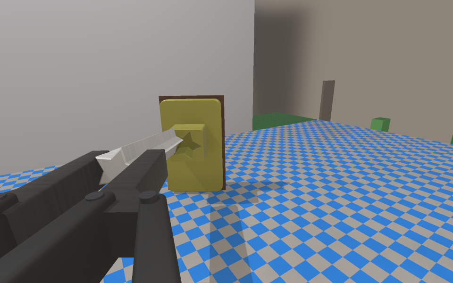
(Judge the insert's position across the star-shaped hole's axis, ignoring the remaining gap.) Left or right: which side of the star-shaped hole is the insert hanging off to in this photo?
left
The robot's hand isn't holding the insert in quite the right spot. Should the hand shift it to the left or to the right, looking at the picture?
It should shift it to the right.
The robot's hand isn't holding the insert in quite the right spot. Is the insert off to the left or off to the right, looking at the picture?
It's off to the left.
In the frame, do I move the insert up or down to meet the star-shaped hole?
down
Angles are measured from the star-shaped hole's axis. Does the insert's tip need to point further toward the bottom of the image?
No
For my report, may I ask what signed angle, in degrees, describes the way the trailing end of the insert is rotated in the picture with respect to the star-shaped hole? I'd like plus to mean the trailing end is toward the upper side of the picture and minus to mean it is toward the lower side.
+8°
